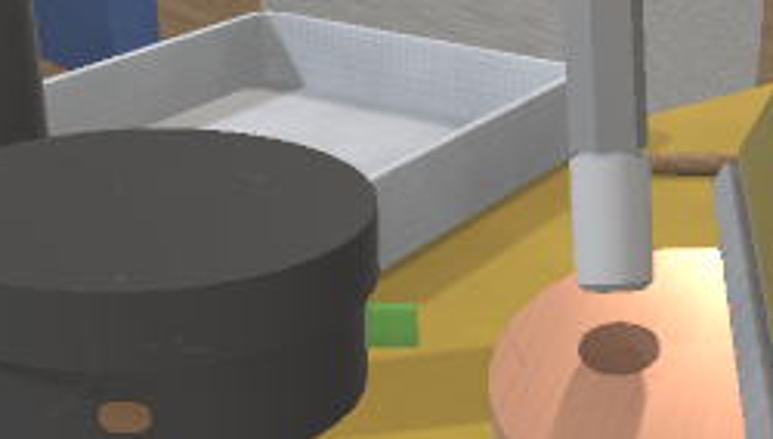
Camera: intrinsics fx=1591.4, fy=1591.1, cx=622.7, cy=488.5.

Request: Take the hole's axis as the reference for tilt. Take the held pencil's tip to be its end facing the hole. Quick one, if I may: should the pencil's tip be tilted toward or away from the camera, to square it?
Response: Away
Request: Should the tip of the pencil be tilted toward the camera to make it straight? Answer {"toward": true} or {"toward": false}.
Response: {"toward": false}
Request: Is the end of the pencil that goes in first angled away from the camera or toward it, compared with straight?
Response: toward
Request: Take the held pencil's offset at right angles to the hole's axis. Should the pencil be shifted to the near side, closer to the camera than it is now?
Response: Yes
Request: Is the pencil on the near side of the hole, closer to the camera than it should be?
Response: No
